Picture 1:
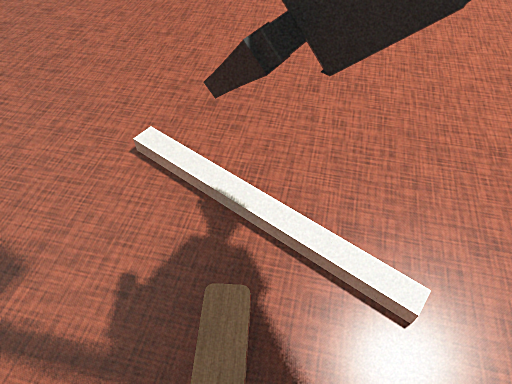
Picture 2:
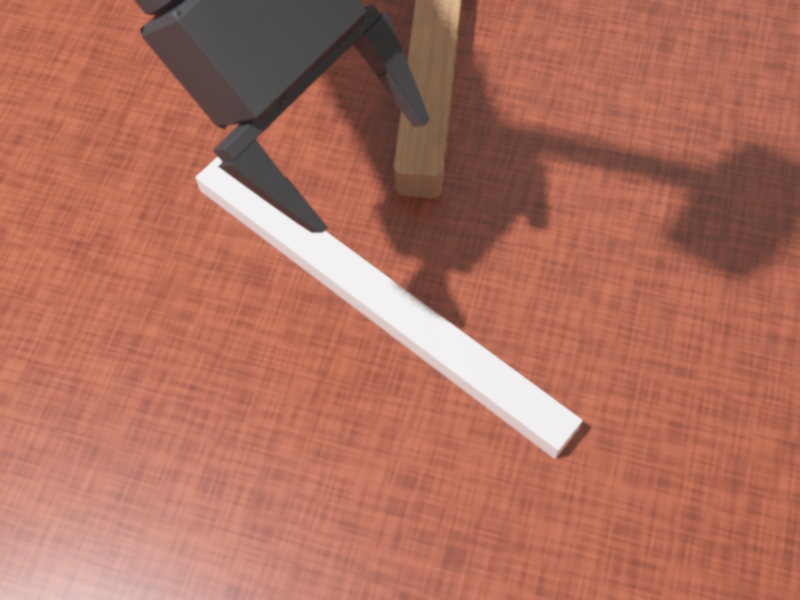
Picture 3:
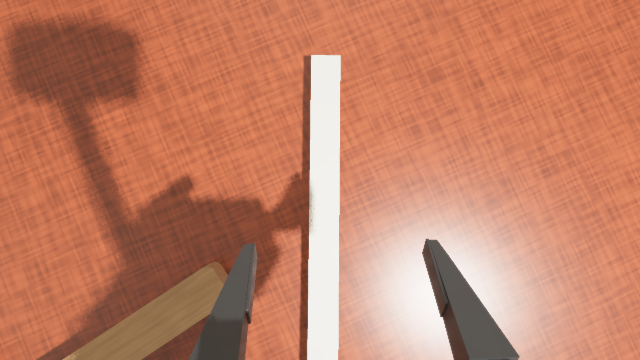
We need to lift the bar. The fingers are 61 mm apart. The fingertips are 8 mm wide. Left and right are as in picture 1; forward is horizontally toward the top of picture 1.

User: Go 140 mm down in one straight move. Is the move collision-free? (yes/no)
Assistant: no
